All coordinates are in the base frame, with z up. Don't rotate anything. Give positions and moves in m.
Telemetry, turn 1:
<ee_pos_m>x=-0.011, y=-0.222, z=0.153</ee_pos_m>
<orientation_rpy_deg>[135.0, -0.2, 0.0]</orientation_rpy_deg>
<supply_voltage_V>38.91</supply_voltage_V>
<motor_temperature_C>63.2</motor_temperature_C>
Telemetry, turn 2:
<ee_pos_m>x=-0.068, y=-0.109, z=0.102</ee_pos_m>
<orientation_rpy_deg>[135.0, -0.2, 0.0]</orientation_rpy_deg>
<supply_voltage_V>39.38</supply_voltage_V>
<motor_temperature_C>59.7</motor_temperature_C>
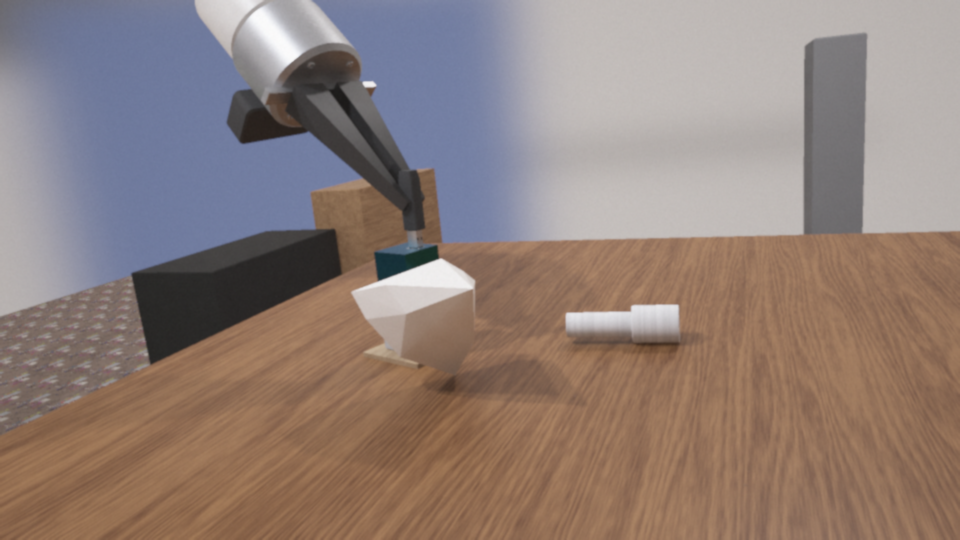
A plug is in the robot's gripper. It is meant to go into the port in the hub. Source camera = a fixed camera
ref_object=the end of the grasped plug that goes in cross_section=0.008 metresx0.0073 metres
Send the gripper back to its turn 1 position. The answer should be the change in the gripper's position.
x=0.057, y=-0.113, z=0.051
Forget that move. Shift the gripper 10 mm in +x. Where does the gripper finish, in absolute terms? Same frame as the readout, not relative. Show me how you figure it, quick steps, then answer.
Now at x=-0.068, y=-0.109, z=0.102
Move by x=0.010, y=0.000, z=0.000
x: -0.068 + 0.010 = -0.058
y: -0.109 + 0.000 = -0.109
z: 0.102 + 0.000 = 0.102
So: x=-0.058, y=-0.109, z=0.102
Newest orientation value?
[135.0, -0.2, 0.0]
